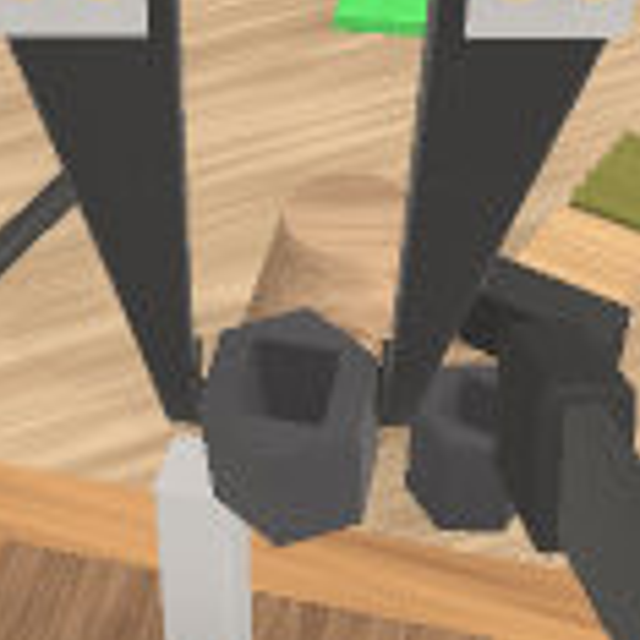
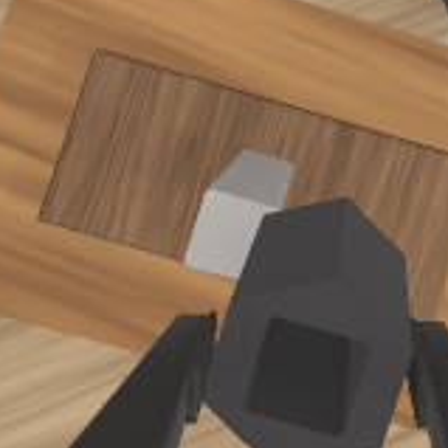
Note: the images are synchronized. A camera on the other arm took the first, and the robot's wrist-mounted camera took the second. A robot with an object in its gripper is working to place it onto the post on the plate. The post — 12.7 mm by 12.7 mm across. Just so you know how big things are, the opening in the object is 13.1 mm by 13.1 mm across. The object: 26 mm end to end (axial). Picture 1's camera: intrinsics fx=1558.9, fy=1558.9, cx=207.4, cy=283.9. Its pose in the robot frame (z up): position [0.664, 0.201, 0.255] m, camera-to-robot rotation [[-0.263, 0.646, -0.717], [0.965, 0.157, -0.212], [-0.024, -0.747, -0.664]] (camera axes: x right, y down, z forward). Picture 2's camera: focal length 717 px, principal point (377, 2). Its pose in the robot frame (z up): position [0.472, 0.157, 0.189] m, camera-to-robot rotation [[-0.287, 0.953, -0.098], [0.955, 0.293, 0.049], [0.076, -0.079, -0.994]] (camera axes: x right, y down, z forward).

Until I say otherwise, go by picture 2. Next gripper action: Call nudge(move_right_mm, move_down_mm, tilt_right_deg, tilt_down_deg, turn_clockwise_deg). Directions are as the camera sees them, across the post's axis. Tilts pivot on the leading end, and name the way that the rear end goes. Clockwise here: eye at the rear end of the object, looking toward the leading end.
nudge(-14.8, -5.1, 4, -11, 0)

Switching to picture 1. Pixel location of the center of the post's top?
(201, 468)

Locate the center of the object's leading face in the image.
(296, 473)

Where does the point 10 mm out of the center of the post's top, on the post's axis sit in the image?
(200, 425)

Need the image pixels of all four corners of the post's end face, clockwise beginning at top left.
(174, 433), (250, 446), (230, 505), (152, 490)

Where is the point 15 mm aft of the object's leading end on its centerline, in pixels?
(291, 422)

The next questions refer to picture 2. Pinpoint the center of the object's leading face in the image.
(322, 273)

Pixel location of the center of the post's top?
(232, 236)

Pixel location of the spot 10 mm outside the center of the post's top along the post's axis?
(223, 253)

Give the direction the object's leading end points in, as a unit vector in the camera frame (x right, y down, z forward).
[0.00, -0.12, 0.99]

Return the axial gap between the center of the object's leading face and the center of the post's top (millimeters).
3.7

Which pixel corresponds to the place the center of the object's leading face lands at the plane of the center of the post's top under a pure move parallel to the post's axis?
(322, 266)

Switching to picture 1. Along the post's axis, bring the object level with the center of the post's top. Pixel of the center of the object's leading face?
(296, 489)
